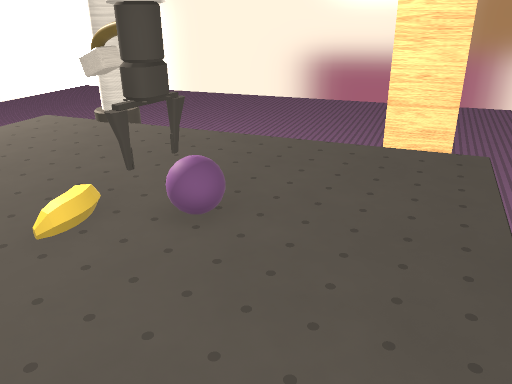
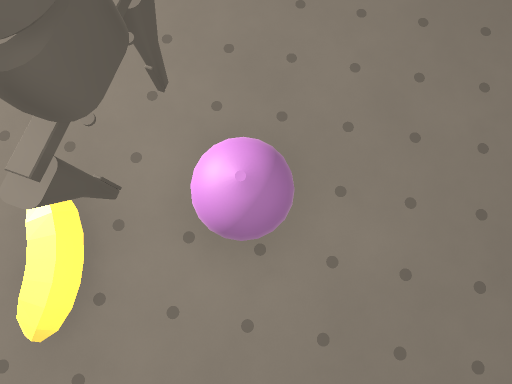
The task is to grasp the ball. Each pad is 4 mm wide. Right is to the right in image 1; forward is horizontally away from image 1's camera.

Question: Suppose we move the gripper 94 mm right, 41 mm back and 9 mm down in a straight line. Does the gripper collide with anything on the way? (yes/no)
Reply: yes
